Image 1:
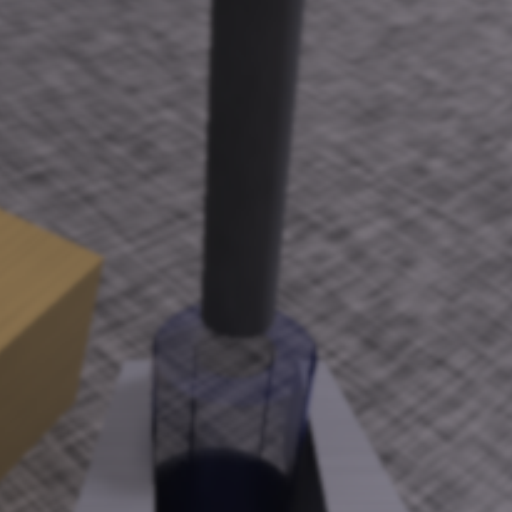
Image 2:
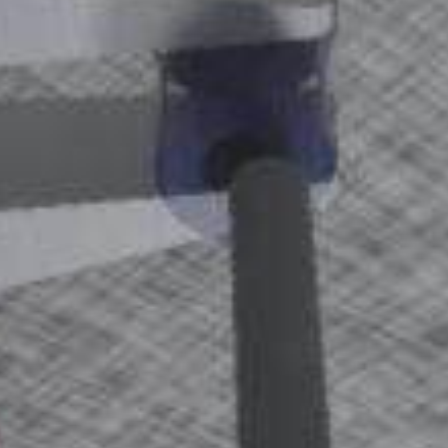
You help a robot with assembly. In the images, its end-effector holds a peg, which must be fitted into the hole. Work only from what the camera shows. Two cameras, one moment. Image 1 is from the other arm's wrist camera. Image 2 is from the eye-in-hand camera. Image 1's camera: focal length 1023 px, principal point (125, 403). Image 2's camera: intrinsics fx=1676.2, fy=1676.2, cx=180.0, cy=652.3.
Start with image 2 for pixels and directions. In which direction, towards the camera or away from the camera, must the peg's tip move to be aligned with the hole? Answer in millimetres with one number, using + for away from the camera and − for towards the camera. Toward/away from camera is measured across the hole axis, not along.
-0.2
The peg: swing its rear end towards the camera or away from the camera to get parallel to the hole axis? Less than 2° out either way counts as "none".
none
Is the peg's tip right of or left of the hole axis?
right
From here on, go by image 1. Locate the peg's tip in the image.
(237, 315)
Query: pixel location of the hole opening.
(234, 350)
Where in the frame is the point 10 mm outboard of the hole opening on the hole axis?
(242, 266)
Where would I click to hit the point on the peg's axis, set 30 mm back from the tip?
(257, 11)
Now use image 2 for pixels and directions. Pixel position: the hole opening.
(244, 172)
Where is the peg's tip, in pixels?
(269, 191)
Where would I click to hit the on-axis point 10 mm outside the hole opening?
(245, 245)
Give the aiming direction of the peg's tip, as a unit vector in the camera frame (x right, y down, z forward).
[-0.01, -0.79, 0.61]
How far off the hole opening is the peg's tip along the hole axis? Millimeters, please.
2.6 mm
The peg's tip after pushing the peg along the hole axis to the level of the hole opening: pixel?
(268, 172)
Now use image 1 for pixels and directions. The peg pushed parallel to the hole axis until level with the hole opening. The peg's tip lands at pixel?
(235, 336)
